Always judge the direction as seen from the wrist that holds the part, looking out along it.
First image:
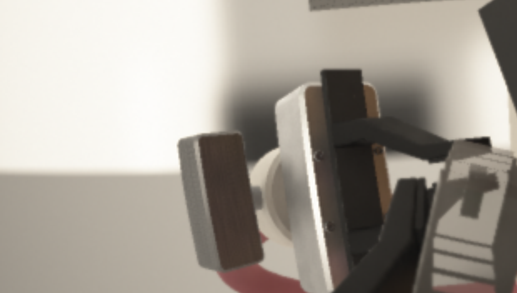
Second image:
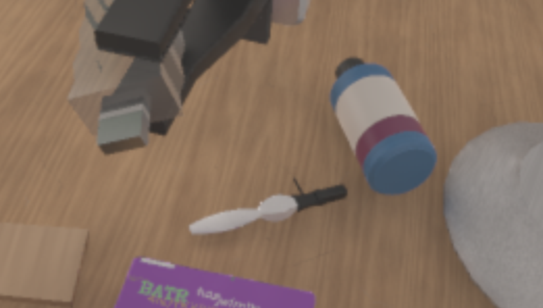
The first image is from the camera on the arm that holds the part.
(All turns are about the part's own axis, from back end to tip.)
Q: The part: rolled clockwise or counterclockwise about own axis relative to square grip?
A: clockwise
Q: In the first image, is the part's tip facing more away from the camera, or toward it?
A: away
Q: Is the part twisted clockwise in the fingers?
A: yes
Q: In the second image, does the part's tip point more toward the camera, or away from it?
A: toward
